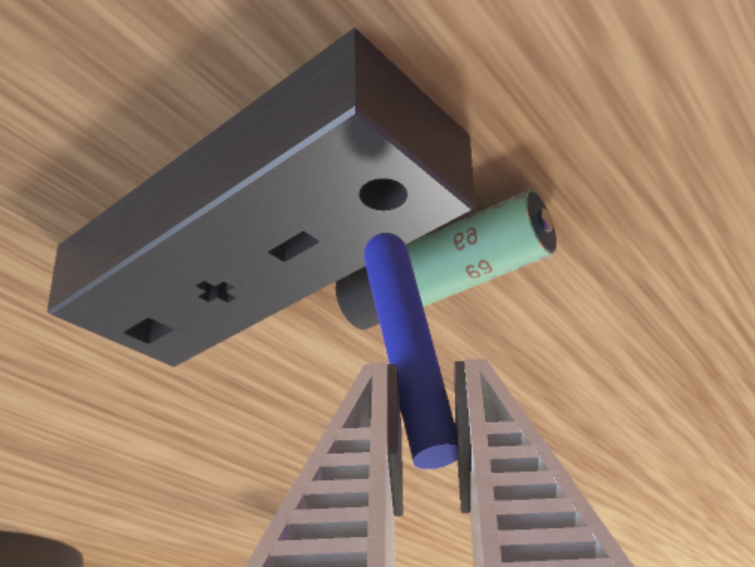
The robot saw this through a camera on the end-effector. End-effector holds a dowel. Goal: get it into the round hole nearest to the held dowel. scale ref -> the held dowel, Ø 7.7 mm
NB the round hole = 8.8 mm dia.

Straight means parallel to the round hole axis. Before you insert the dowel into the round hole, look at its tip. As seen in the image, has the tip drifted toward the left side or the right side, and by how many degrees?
The left side, 10 degrees

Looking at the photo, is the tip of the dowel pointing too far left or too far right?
It's pointing too far left.

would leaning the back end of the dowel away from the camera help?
yes

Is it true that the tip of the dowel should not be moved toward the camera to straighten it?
No
